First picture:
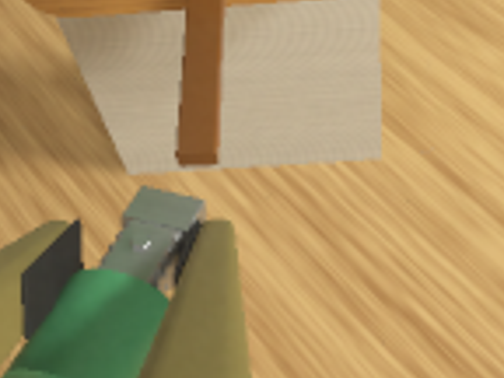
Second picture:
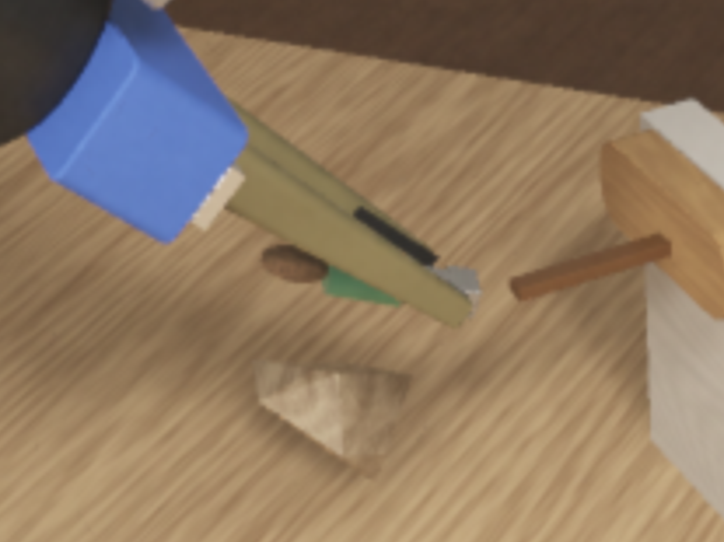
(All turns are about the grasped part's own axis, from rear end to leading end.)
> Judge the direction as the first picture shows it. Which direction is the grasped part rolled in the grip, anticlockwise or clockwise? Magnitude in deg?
Clockwise, 3°
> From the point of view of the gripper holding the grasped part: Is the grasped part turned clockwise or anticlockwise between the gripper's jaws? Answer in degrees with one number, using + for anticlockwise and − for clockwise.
-3
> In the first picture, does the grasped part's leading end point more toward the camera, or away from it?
Away
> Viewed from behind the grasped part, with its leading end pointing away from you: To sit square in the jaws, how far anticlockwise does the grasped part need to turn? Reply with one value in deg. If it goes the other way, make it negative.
3
